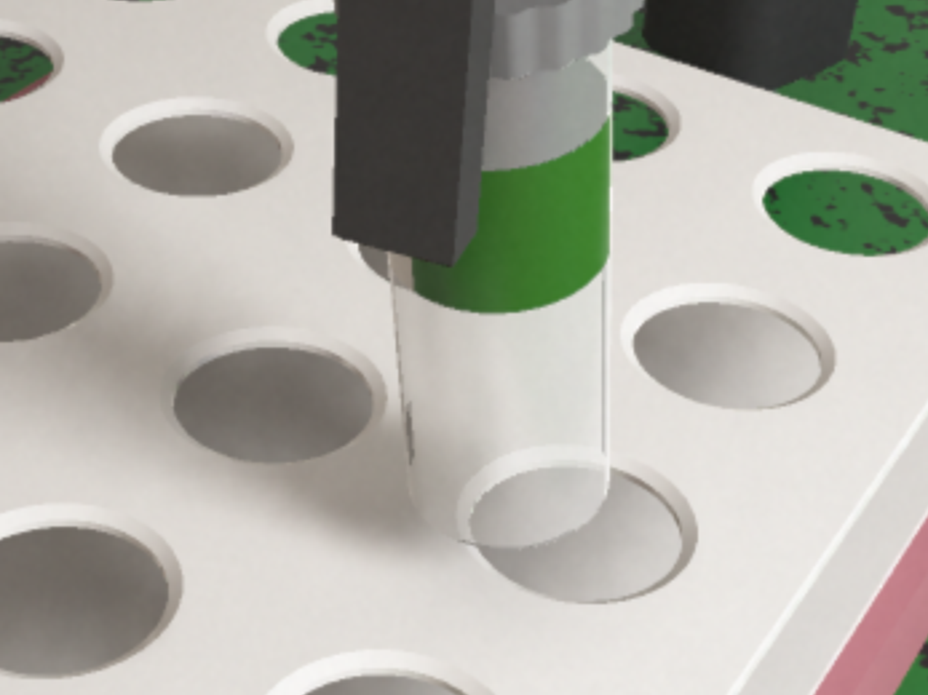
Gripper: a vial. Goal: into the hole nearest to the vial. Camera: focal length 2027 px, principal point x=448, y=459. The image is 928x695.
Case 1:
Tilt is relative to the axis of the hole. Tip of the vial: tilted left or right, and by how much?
Right by 6°

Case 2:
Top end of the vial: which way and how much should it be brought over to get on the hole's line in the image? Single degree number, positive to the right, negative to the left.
6°

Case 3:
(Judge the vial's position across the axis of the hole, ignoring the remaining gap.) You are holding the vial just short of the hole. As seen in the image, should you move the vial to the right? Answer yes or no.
Yes

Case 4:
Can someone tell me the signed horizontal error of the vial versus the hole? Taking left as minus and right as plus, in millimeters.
-10.1 mm

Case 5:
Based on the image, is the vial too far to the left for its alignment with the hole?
Yes

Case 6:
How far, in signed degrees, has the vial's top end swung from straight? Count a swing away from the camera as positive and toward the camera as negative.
-5°

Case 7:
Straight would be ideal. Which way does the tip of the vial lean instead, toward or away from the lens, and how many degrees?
Away from the lens, 5°

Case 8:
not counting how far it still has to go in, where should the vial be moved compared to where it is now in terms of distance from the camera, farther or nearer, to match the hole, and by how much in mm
farther, 6.8 mm

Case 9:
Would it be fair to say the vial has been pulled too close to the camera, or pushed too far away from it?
pulled
